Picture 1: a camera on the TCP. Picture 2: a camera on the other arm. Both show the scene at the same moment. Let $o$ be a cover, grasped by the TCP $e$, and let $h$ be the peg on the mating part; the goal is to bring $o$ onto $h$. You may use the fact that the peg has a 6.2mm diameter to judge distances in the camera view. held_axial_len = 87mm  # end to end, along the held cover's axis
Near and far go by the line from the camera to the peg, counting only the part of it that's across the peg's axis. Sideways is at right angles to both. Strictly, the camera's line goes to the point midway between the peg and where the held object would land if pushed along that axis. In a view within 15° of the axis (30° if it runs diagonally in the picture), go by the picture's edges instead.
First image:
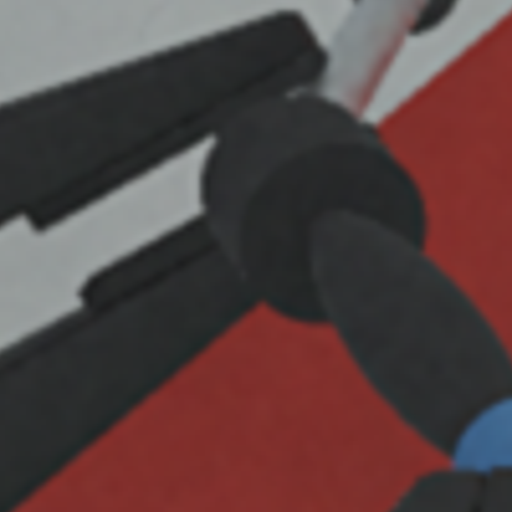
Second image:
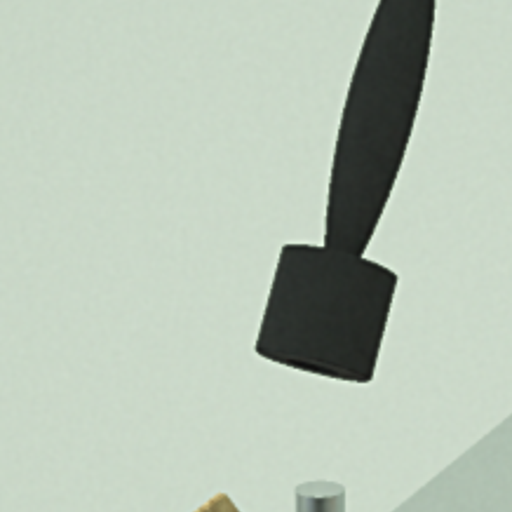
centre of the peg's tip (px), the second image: [319, 488]
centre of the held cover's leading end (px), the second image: [312, 366]
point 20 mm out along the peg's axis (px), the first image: [256, 224]
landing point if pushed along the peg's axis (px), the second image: [313, 482]
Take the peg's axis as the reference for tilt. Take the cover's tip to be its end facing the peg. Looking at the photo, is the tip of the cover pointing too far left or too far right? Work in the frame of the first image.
It's pointing too far left.
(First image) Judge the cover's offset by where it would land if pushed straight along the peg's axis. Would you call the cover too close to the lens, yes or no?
Yes
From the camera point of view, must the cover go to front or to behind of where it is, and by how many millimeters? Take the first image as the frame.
To behind, 2.5 mm
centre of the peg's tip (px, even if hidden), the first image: [302, 148]
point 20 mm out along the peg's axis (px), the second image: [318, 327]
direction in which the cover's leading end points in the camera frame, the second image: [-0.25, 0.96, -0.14]
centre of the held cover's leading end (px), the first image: [289, 179]
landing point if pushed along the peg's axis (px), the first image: [321, 127]
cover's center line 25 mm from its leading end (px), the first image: [379, 290]
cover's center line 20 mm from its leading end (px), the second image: [353, 210]
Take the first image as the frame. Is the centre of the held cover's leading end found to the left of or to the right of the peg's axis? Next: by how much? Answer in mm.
right, 0.4 mm
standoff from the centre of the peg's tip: 14.6 mm
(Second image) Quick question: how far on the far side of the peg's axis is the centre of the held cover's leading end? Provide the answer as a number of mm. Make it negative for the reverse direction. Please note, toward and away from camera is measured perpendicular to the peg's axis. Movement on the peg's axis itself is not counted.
2.4
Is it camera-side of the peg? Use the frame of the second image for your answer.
No.
